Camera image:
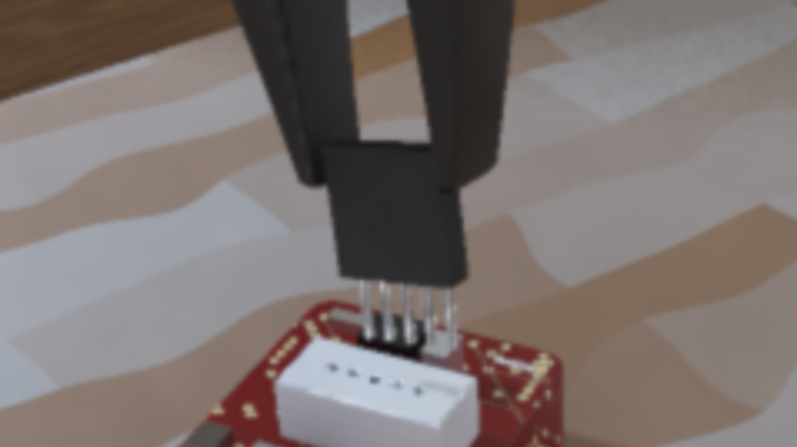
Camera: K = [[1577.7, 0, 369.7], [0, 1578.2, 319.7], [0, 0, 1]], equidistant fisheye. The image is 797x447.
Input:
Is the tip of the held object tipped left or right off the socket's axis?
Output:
Right
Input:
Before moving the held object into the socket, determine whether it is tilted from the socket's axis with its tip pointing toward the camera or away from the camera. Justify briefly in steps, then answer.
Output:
Tip at (411, 341)
20 mm back along its center line: (393, 202)
If it were straight, that would be at (403, 217)
The difference has a component of 19.6 px away from the camera
At about 3.83 px/mm, that's 19.6 / 3.83 = 5.1 mm
Its back end leans asin(5.1 / 20) = 15° that way, so its tip points toward the camera
Final answer: Toward
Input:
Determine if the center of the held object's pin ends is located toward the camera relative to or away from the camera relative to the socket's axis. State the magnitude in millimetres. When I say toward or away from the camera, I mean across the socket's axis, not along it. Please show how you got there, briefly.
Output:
Tip at (411, 341), socket at (374, 378)
Gap along the axis ≈ 7.1 mm
Pushed straight in, it lands at (414, 382)
Its miss has a component of 6.7 px toward the camera
Scale that way ≈ 4.23 px/mm
Offset = 6.7 / 4.23 = 1.6 mm
Final answer: 1.6 mm toward
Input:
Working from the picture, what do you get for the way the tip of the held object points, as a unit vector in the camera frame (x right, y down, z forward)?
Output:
[0.13, 0.93, 0.33]
